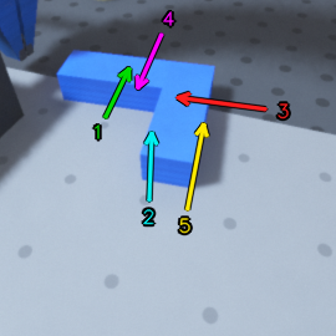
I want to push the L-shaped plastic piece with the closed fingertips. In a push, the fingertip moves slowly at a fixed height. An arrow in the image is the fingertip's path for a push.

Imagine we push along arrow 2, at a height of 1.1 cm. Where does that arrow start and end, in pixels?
From [149, 200] to [151, 133]

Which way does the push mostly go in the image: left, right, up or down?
up

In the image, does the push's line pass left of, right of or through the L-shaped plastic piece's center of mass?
Through it

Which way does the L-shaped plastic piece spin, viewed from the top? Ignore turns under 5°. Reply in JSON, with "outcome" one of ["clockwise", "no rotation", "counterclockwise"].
{"outcome": "no rotation"}
